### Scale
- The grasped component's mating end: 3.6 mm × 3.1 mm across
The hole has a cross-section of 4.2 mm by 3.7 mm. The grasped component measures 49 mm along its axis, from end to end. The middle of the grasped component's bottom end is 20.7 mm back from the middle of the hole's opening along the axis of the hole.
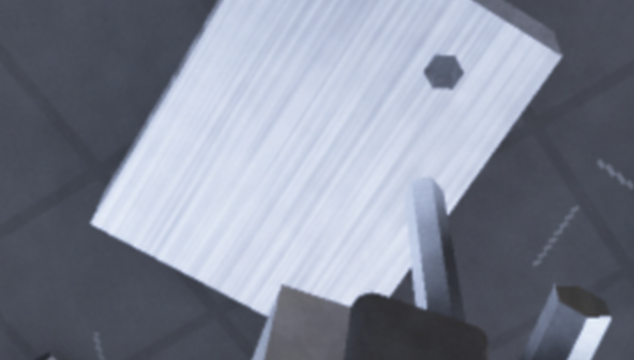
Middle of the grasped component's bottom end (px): [423, 192]
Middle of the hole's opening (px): [443, 72]
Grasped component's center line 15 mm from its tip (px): [434, 272]
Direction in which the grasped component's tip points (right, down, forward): [-0.08, -0.46, 0.89]
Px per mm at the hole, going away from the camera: 9.3
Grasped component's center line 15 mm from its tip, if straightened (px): [426, 273]
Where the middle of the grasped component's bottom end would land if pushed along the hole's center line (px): [420, 106]
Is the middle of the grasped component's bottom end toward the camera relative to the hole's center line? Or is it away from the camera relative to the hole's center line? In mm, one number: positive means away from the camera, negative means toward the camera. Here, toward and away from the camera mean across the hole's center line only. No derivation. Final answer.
+3.6
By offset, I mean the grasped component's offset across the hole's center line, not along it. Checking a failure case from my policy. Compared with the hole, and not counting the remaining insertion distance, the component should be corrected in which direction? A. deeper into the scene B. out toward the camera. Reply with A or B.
B
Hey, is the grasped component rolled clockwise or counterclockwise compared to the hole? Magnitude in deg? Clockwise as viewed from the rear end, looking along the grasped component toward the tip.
Counterclockwise, 12°
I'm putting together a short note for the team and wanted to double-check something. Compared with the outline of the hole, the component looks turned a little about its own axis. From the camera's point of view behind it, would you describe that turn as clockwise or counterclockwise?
Counterclockwise
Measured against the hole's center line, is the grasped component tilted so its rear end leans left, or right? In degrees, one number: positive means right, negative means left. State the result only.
+2
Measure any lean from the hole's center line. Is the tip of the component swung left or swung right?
It's swung left.
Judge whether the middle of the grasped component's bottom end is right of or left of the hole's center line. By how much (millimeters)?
Left, 2.6 mm
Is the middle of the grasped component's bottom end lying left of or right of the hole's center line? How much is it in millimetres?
Left, 2.6 mm
